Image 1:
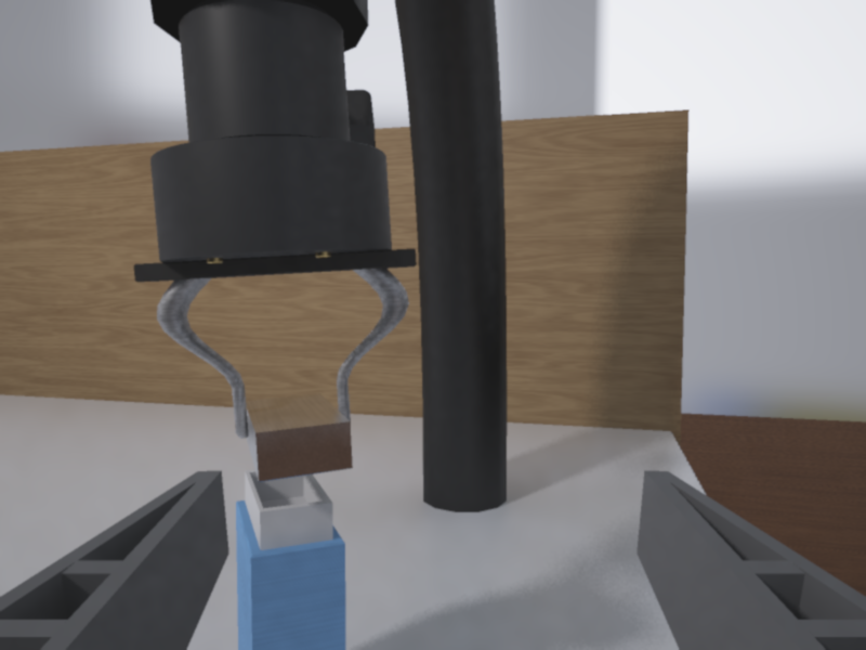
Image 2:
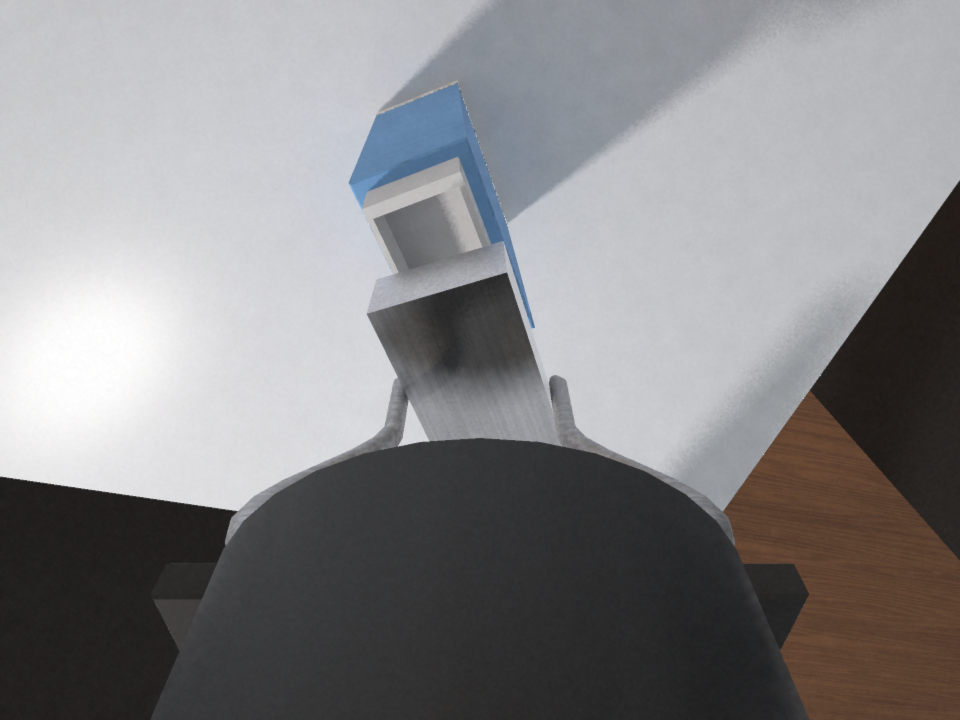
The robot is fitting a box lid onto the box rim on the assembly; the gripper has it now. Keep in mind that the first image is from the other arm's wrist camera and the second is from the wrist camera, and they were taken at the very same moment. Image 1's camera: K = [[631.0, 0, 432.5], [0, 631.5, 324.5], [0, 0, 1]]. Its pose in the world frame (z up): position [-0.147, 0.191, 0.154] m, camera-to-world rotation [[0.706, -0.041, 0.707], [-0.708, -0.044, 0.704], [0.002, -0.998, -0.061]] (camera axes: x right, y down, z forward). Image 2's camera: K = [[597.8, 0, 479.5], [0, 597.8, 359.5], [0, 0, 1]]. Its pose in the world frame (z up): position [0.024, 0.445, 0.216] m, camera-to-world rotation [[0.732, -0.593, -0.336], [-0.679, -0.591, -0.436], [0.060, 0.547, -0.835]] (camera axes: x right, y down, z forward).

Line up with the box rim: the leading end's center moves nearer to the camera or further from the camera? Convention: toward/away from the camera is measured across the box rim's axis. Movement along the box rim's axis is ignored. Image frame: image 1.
further

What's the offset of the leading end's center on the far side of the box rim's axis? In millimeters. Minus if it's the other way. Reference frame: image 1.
-13.8

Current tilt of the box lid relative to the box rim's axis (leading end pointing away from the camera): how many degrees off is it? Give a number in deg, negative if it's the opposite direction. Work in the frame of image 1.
1

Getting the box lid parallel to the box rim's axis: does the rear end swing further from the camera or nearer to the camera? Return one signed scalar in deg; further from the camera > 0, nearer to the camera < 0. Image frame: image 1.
1

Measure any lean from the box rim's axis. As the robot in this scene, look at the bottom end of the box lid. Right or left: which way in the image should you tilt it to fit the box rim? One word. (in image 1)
left

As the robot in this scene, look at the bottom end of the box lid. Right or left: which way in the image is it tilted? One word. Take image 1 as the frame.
right

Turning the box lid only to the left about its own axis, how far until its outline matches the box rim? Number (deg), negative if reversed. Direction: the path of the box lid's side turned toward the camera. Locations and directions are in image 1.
-2

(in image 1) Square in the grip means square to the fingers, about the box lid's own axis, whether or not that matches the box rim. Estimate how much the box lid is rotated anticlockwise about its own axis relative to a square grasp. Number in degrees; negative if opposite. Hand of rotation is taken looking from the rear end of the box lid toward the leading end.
18

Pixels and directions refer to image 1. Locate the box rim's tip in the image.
[285, 485]

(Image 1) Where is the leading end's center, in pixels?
[294, 453]

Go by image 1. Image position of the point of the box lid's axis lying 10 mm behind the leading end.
[293, 425]

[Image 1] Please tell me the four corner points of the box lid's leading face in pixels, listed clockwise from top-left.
[246, 440], [322, 431], [352, 468], [258, 482]

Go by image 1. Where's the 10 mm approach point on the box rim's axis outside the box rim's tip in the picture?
[285, 459]

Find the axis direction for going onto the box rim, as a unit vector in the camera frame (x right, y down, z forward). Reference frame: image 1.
[0.00, 1.00, 0.06]

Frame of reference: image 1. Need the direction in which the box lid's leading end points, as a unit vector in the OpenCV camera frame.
[0.04, 1.00, 0.08]

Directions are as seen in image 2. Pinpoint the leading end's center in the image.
[477, 359]

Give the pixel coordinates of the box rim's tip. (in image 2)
[450, 283]

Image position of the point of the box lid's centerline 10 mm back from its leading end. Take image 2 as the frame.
[478, 384]

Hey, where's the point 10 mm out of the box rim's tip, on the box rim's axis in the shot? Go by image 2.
[451, 301]

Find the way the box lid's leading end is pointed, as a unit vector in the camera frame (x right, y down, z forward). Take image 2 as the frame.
[-0.02, -0.56, 0.83]

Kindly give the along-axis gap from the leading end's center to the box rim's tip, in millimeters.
15.7

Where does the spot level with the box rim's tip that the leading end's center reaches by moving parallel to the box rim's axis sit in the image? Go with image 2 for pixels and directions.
[474, 327]

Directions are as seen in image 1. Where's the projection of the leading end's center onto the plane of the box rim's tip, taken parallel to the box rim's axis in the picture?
[295, 496]
